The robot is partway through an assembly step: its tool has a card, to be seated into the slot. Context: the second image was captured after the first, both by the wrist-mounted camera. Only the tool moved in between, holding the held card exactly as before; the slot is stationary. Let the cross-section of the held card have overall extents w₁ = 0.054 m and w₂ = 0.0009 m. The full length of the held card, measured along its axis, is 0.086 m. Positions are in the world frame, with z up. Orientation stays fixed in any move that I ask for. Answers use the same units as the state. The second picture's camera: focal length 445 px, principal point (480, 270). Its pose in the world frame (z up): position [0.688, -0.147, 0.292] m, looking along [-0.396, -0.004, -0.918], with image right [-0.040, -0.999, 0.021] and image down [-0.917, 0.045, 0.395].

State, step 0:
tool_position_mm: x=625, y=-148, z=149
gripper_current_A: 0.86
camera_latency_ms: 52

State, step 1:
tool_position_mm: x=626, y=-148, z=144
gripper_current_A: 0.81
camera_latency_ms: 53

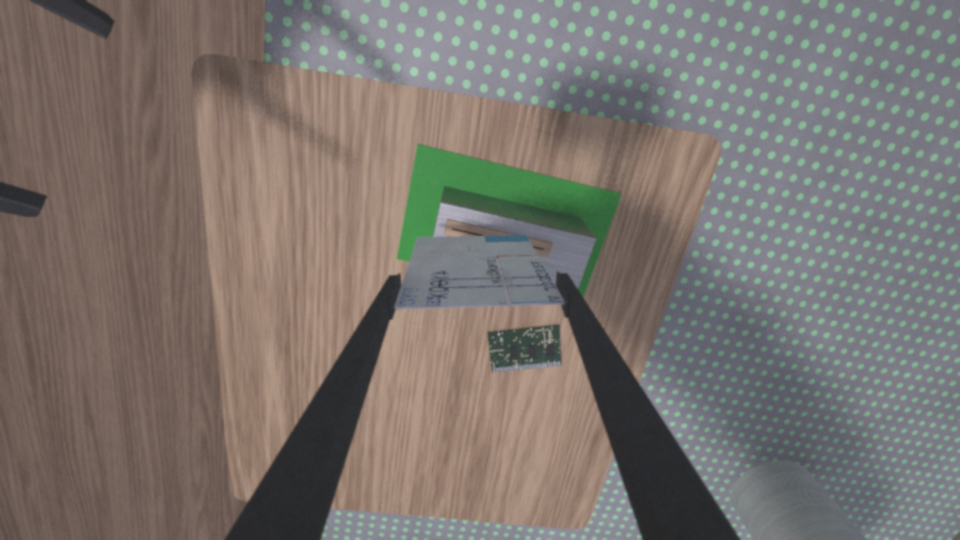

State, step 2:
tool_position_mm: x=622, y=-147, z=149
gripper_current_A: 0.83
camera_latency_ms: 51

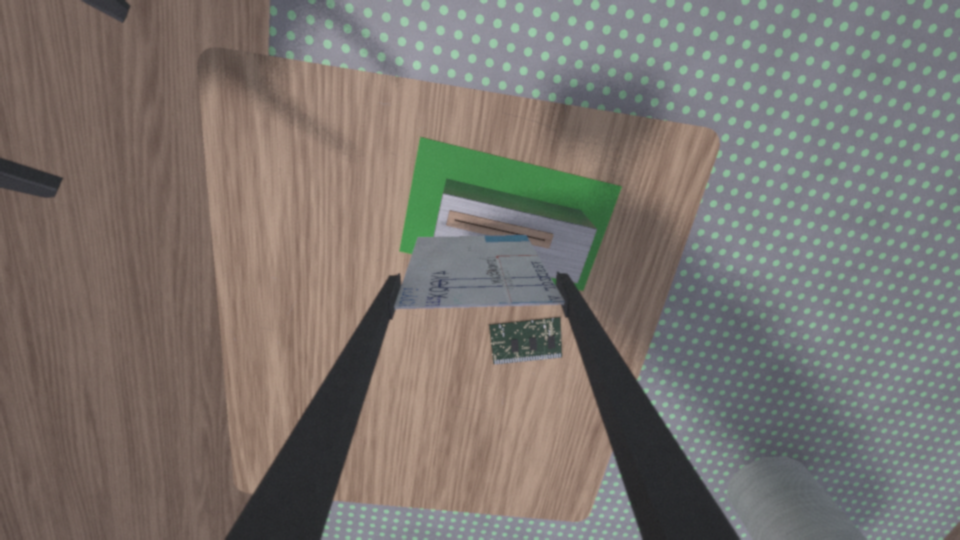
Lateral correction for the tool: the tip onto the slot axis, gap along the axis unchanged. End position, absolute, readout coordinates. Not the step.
x=613, y=-163, z=149
